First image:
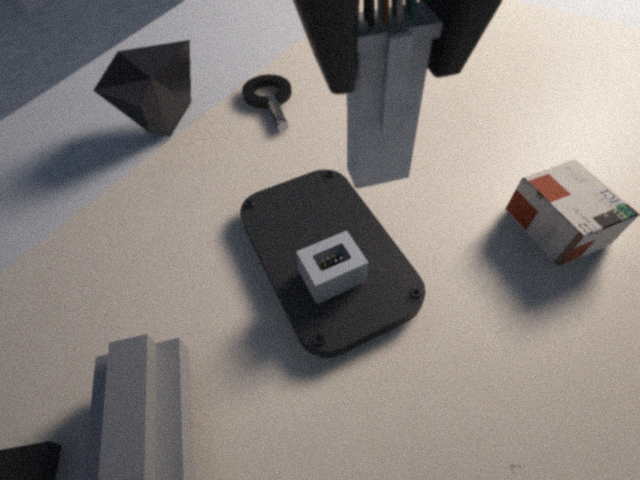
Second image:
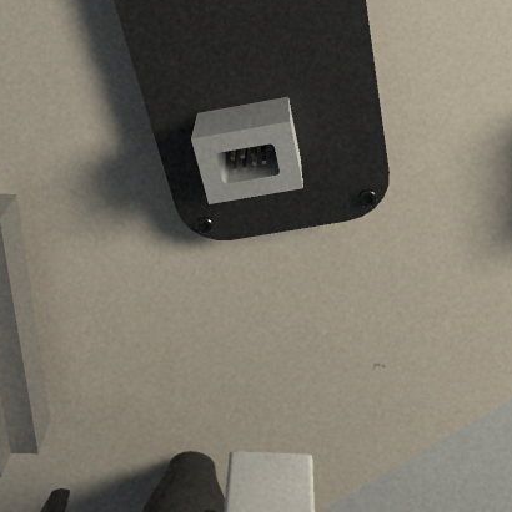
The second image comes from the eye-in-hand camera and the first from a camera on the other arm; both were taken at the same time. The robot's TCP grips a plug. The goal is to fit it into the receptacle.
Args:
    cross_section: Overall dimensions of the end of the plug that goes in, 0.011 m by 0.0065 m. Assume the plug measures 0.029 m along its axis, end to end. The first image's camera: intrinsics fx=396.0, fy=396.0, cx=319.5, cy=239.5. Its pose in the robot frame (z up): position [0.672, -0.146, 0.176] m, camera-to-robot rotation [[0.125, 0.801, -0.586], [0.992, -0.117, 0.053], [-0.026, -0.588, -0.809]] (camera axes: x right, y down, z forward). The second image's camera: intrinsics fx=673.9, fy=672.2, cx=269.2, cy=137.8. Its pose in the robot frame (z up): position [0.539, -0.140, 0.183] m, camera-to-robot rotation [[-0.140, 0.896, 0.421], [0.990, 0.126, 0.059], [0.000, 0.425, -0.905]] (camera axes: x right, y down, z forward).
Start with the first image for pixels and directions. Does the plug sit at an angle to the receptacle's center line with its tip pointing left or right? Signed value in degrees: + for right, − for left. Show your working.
Tip at (377,173)
20 mm back along its center line: (385,79)
If it were straight, that would be at (389,80)
The difference has a component of 4.3 px left
At about 6.42 px/mm, that's 4.3 / 6.42 = 0.7 mm
Its back end leans asin(0.7 / 20) = 2° that way, so its tip points right
So: 2
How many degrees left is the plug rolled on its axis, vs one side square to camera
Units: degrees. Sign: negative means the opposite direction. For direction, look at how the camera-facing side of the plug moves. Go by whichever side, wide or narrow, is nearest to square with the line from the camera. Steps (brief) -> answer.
Across its tip, its midline runs from (350,178) to (404,167)
Square to the camera, that would run from (349,171) to (405,174)
So it's rolled about 22° right
So: -22
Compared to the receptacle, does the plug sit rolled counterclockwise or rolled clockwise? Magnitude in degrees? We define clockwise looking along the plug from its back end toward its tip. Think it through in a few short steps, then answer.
Across its tip, its midline runs from (350,178) to (404,167)
Matched to the receptacle, that would run from (353,182) to (401,163)
So it's rolled about 12° clockwise
So: clockwise, 12 degrees
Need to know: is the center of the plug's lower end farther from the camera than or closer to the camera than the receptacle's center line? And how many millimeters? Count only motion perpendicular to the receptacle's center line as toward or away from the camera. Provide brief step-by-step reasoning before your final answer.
The first image: tip at (377,173), receptacle at (331,256)
The second image: tip at (270,468), receptacle at (248,164)
Let g be the gap along the axis, d the offset away from the first image's camera, and s the offset to the right in the first image
s ≈ 10.2 mm
In the first image it looks 16.5 mm out along the axis: 0.55 g + 0.83 d - 0.06 s = 16.5
In the second image it looks 40.6 mm out along the axis: 0.46 g - 0.85 d + 0.25 s = 40.6
Solving: g = 54.3 mm, d = -15.4 mm
So: closer, 15.4 mm
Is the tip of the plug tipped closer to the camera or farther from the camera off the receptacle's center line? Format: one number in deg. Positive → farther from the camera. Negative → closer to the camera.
-1
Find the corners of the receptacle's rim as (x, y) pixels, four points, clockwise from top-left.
(311,255), (342,242), (352,258), (321,271)
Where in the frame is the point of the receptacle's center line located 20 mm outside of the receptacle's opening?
(331,219)
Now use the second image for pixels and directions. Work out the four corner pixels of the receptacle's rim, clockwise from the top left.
(215,153), (273,143), (280,174), (223,184)
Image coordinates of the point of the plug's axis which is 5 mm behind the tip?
(269,501)
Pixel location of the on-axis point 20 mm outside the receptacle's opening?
(244,218)
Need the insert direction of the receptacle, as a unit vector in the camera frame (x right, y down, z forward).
[0.00, -0.43, 0.91]
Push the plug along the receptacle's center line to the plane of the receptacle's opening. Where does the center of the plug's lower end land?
(270,241)
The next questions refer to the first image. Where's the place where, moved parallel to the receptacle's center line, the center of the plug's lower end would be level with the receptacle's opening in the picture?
(361,300)
